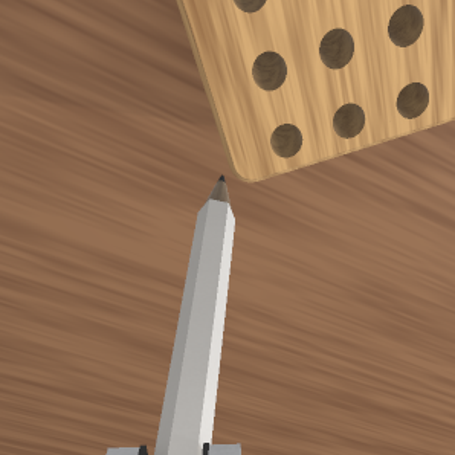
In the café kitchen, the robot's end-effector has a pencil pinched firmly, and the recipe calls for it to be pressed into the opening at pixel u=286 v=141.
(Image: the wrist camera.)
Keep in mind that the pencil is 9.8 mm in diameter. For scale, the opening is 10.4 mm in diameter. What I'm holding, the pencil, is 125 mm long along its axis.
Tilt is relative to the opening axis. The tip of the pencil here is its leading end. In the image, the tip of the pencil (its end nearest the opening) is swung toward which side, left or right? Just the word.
right
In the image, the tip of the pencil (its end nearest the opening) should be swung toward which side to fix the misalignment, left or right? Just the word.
left
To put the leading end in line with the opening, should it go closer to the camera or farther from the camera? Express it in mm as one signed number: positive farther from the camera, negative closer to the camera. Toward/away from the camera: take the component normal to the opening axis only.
+6.2
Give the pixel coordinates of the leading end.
(222, 176)
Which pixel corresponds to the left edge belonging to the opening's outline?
(270, 144)
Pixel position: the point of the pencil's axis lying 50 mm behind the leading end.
(207, 277)
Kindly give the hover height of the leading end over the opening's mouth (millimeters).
29.1 mm
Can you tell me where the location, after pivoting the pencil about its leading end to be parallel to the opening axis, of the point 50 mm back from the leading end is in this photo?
(233, 271)
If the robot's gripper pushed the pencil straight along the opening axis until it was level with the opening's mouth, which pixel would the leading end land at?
(217, 135)
